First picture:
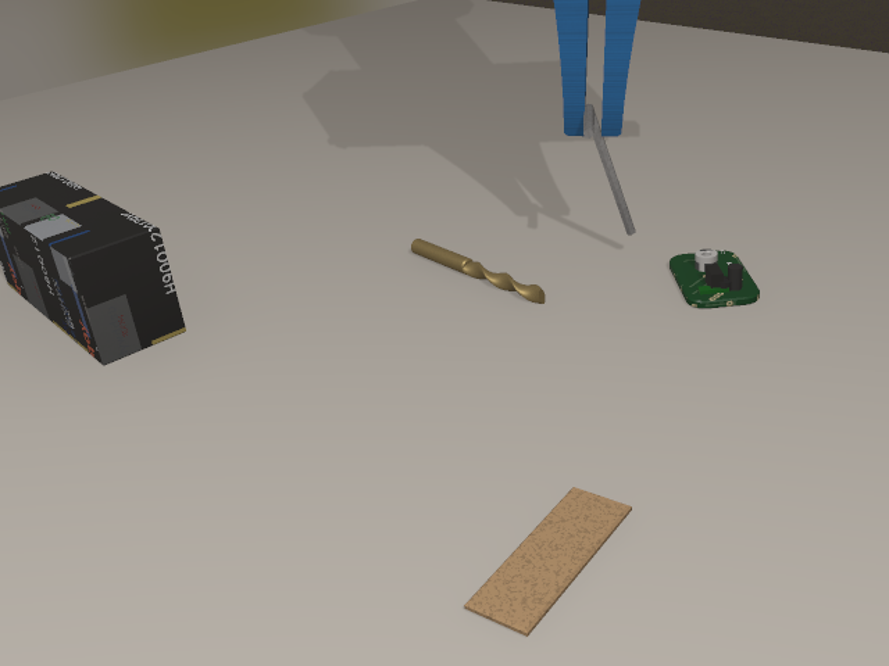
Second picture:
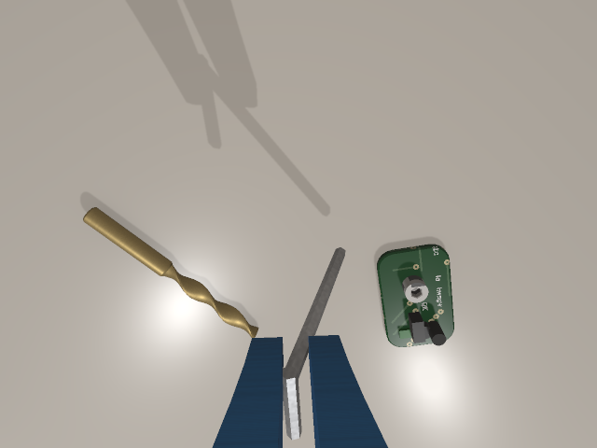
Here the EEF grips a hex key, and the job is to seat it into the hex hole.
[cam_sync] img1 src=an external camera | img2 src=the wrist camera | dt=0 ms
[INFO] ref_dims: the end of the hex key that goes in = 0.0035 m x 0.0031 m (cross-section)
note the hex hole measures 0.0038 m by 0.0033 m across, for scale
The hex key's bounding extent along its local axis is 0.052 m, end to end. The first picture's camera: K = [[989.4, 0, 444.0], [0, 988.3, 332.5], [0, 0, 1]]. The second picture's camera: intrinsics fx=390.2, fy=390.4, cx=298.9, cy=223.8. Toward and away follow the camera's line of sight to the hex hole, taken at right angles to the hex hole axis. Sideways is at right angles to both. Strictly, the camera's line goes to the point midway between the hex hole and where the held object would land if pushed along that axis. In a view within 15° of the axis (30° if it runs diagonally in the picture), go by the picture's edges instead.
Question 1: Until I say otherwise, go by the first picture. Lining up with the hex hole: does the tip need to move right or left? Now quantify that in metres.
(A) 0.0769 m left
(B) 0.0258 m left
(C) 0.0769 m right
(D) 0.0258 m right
D
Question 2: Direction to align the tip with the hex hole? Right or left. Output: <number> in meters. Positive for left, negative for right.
-0.0258
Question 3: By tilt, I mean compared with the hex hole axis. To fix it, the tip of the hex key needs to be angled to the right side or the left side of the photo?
It needs to be angled to the left side.
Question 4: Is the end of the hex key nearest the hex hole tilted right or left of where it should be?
right
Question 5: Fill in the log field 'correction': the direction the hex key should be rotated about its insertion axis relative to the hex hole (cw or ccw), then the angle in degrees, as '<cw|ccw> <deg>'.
ccw 9
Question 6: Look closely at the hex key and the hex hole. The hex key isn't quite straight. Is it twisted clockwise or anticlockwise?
clockwise
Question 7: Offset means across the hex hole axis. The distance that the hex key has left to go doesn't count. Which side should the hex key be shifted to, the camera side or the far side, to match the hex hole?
The camera side, 15.0 mm.
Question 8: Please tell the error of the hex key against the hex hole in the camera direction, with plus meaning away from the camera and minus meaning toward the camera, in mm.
+15.0 mm
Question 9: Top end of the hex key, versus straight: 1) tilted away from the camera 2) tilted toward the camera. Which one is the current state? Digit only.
2
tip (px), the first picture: [631, 232]
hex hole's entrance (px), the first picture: [706, 253]
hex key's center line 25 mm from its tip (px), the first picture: [611, 174]
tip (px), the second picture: [340, 251]
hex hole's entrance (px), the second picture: [416, 292]
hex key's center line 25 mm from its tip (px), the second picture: [320, 301]
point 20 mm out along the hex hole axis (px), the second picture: [434, 328]
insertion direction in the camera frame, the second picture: [0.04, -0.34, 0.94]
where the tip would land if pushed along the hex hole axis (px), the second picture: [340, 249]
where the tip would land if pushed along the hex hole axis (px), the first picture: [631, 237]
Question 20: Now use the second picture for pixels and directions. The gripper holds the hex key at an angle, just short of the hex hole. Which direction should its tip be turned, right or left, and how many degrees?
Left, 17 degrees
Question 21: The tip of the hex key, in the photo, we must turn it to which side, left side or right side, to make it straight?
left
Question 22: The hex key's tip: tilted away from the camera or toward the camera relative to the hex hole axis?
toward
